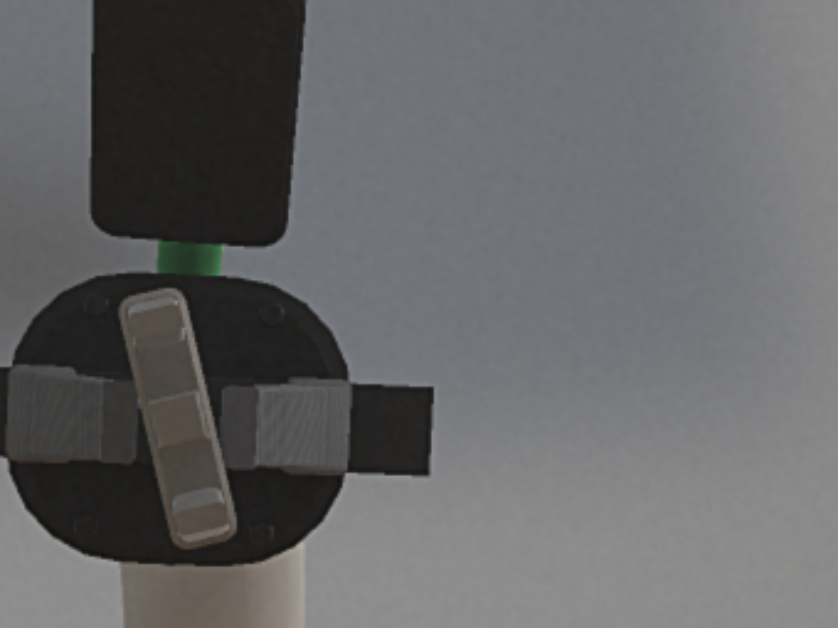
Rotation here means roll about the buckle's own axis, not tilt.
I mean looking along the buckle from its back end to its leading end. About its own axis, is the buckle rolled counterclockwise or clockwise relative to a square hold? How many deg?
clockwise, 16 deg

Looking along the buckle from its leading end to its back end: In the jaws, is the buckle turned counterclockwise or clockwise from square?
counterclockwise

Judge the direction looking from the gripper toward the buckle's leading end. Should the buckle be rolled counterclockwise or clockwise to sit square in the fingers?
counterclockwise
